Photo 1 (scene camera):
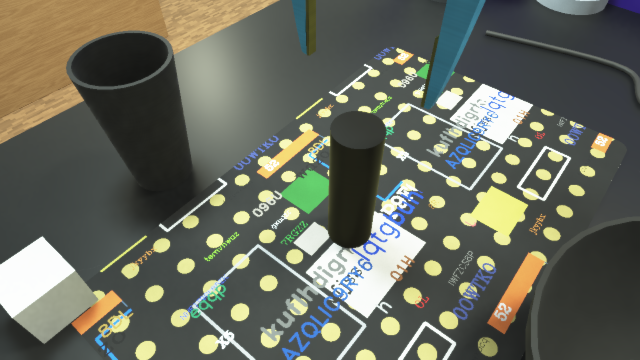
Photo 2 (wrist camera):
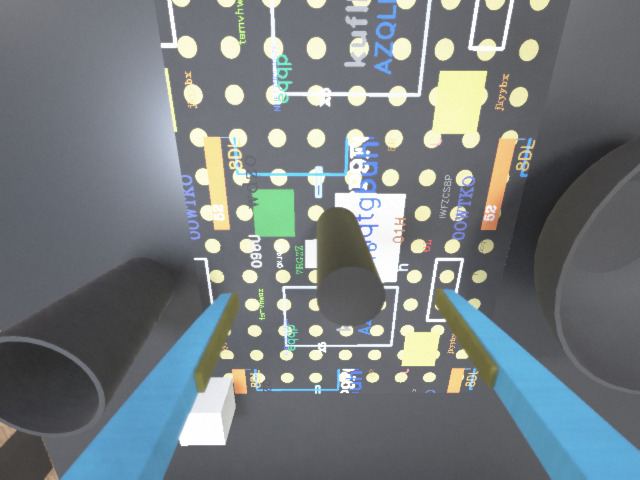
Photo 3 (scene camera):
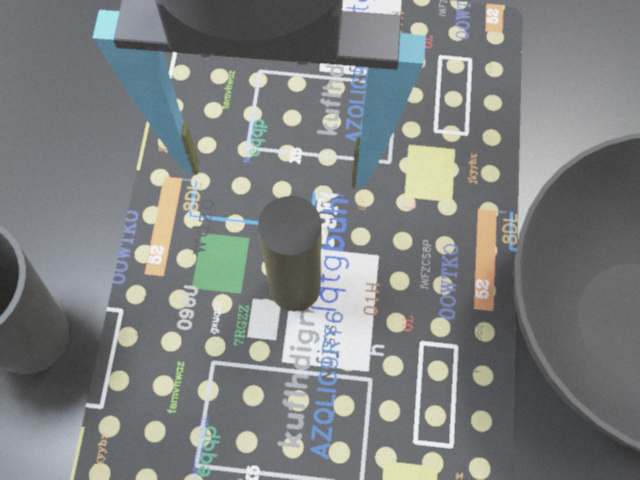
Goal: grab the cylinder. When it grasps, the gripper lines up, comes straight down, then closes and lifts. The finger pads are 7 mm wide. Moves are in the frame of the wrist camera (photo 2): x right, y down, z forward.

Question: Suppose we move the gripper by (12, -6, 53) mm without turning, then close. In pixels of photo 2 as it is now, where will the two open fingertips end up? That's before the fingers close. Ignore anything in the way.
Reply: (285, 271) and (421, 268)

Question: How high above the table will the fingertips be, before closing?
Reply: 76 mm

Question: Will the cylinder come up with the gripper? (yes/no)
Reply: yes

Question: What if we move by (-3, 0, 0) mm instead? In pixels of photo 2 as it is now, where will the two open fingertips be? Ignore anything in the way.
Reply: (231, 299) and (426, 295)

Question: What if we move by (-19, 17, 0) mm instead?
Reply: (189, 343) and (385, 339)

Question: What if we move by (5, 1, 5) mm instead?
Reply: (253, 299) and (441, 295)

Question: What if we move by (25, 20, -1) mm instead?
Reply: (302, 351) and (500, 347)

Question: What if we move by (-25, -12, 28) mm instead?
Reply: (202, 262) and (361, 259)

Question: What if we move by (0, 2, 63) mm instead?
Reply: (266, 281) and (395, 279)

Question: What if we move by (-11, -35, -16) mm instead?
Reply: (193, 203) and (419, 199)

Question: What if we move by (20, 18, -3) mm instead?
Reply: (290, 346) and (490, 342)
